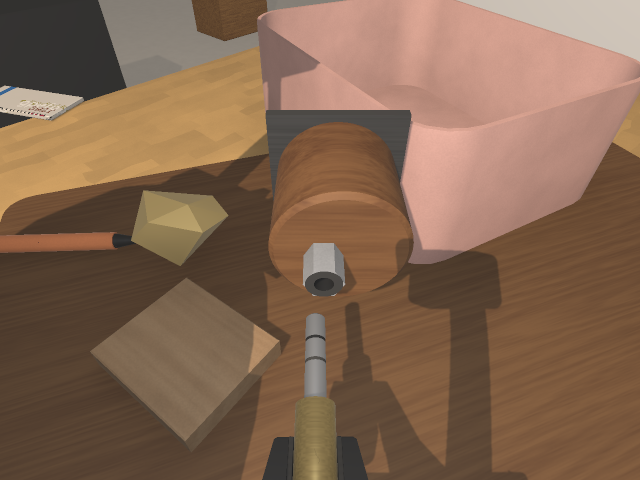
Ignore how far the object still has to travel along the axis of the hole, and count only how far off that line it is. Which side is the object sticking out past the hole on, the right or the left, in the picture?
left
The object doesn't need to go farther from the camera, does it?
No, it doesn't.
